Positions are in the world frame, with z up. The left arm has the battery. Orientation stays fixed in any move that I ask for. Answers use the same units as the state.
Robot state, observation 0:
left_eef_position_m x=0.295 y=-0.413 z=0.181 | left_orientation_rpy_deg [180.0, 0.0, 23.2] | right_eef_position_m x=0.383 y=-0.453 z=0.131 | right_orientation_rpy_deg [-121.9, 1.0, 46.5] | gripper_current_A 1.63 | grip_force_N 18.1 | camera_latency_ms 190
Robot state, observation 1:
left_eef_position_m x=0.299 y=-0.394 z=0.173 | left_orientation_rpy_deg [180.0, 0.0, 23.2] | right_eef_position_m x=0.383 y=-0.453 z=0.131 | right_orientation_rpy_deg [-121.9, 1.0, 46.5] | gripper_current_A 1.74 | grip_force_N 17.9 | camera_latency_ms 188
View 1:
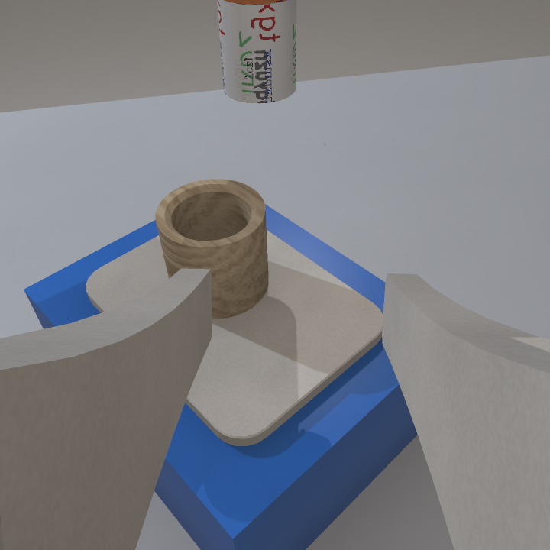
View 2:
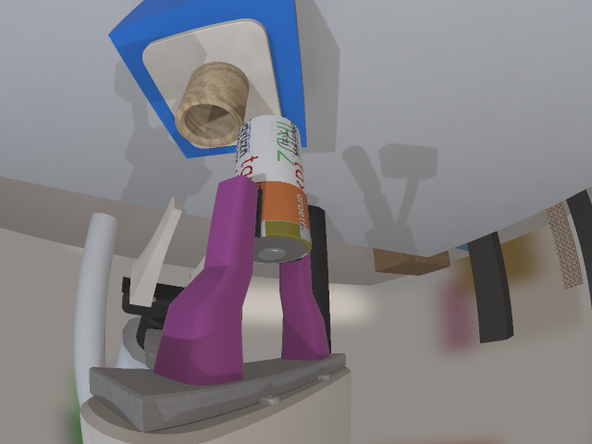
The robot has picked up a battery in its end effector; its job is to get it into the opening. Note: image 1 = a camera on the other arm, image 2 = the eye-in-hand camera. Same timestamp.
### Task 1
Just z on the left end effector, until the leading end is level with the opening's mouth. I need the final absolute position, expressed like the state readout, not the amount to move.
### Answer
x=0.299 y=-0.394 z=0.146
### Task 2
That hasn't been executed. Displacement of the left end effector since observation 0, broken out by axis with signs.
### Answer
x=0.004 y=0.019 z=-0.008
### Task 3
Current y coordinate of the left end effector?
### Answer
-0.394
